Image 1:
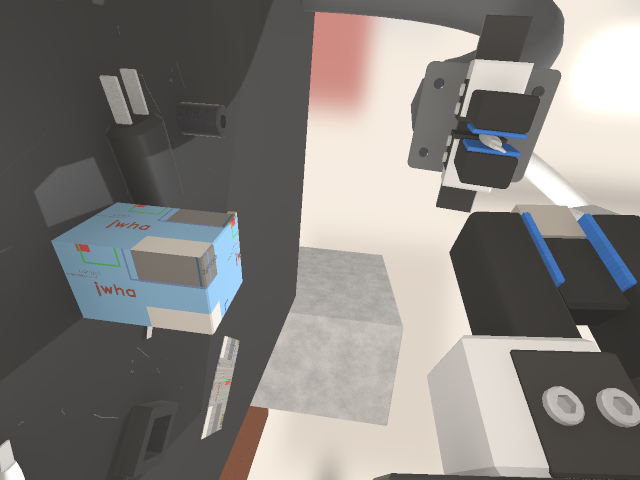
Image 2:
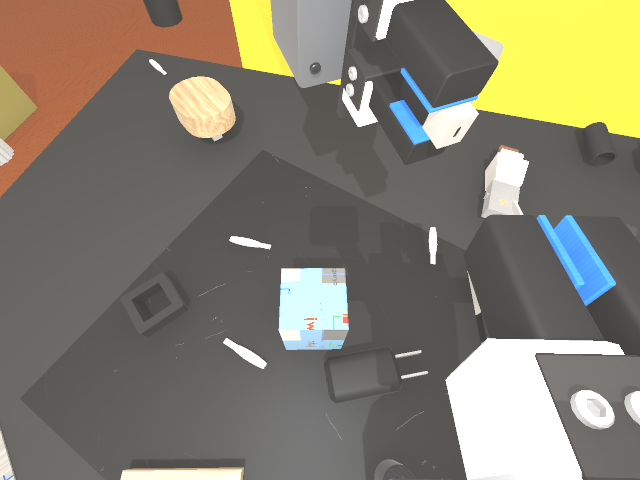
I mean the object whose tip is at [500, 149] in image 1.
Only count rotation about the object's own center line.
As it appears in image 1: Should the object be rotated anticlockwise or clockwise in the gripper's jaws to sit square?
anticlockwise
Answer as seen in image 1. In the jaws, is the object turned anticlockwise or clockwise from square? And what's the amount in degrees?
19° clockwise
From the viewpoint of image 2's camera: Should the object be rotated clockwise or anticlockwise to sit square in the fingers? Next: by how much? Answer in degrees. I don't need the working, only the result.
19° clockwise
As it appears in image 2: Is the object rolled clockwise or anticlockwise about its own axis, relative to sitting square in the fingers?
anticlockwise
